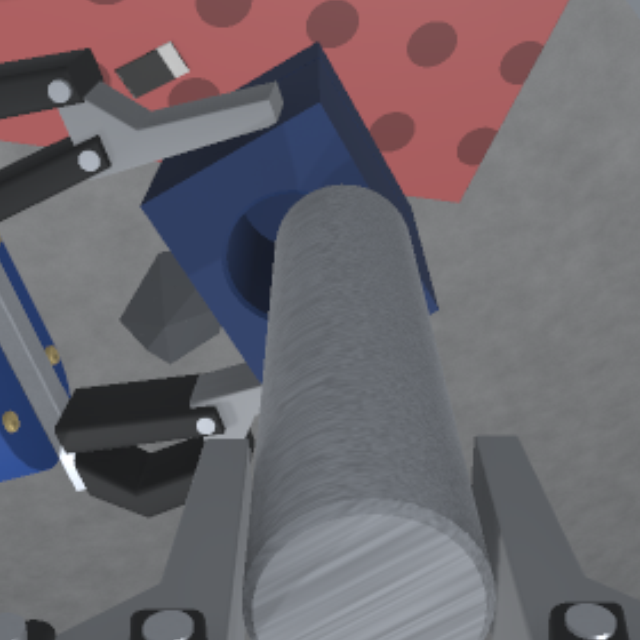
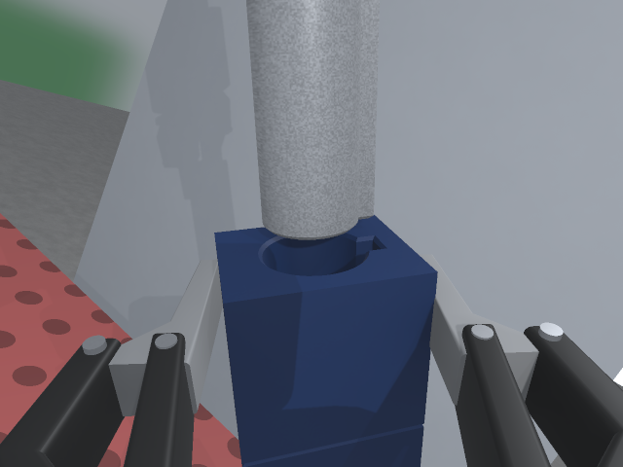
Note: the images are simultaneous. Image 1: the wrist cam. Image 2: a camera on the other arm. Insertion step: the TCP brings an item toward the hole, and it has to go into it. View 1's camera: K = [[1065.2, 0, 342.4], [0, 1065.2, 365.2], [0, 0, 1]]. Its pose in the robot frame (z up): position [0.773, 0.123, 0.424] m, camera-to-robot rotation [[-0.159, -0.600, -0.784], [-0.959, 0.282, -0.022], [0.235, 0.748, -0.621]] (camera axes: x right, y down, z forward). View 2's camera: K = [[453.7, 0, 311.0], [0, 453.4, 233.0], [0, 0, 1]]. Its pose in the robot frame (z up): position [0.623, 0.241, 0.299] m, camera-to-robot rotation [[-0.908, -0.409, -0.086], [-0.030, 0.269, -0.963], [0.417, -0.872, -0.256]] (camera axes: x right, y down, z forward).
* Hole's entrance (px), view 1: (293, 259)
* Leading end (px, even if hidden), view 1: (343, 248)
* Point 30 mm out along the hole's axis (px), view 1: (290, 315)
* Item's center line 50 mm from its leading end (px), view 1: (350, 350)
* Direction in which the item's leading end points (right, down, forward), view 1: [-0.02, -0.44, 0.90]
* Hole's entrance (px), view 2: (313, 250)
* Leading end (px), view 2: (310, 222)
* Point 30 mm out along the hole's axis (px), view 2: (310, 141)
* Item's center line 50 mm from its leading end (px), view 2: (304, 39)
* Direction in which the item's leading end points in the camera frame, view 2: [0.03, 0.92, 0.38]
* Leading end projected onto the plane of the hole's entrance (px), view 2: (310, 234)
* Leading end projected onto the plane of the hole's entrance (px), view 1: (342, 242)
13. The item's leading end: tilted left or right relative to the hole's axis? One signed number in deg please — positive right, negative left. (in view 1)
0
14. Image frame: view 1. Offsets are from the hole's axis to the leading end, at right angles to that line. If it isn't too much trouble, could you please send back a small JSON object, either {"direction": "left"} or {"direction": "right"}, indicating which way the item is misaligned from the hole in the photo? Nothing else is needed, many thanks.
{"direction": "right"}
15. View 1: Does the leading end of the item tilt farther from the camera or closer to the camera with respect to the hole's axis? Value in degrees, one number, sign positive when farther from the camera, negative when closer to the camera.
0
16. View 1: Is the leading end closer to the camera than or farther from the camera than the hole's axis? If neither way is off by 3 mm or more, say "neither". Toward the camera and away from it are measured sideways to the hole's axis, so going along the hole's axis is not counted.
Closer
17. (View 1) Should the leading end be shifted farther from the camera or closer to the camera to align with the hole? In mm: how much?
Farther, 3.8 mm
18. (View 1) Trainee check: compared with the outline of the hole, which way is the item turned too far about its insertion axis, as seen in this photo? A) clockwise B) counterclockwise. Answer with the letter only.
B
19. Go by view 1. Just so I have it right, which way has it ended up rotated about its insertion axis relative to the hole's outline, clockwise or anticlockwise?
Anticlockwise
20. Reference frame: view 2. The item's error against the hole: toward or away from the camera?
Away
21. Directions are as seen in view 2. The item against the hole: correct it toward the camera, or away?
toward the camera
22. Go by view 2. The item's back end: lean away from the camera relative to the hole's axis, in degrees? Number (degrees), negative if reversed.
0
